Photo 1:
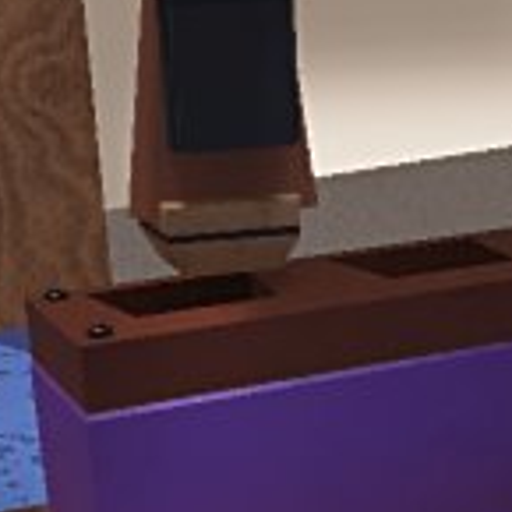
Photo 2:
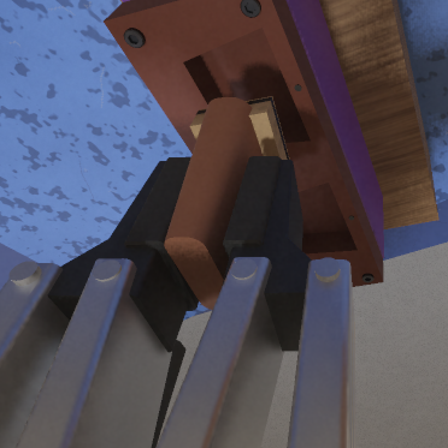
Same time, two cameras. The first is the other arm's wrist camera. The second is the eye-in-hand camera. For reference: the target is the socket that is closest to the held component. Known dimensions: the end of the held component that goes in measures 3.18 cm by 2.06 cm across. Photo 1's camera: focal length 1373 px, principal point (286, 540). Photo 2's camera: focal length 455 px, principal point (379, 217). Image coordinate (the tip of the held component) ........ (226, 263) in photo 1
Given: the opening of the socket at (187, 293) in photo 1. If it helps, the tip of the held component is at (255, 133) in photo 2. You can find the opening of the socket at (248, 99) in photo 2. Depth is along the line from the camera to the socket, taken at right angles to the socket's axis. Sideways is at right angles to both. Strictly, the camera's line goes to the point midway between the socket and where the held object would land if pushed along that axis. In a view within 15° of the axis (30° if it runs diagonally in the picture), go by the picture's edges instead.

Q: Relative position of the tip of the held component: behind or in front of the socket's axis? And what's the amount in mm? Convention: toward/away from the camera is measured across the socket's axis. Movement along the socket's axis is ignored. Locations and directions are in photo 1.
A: behind, 2.0 mm
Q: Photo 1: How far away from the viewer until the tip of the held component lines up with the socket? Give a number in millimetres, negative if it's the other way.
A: -2.0
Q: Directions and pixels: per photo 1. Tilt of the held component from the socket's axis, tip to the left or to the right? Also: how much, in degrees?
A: left, 1°
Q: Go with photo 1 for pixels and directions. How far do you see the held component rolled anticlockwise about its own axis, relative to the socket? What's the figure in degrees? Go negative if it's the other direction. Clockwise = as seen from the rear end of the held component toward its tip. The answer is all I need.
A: -9
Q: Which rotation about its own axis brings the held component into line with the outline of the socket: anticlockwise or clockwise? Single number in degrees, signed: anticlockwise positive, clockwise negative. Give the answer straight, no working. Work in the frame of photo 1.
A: +9
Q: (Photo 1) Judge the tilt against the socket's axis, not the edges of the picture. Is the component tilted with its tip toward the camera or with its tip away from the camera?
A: It's tilted 2° with its tip away from the camera.
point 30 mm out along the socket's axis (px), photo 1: (175, 139)
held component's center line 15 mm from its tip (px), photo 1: (222, 187)
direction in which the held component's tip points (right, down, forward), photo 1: [0.03, 0.90, 0.44]
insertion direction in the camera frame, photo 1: [0.05, 0.91, 0.40]
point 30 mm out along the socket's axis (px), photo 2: (225, 164)
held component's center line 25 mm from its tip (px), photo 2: (234, 191)
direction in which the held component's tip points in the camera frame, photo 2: [0.03, -0.72, 0.69]
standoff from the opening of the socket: 5.2 mm
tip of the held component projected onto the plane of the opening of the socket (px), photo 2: (258, 123)
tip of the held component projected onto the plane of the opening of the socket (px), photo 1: (227, 288)
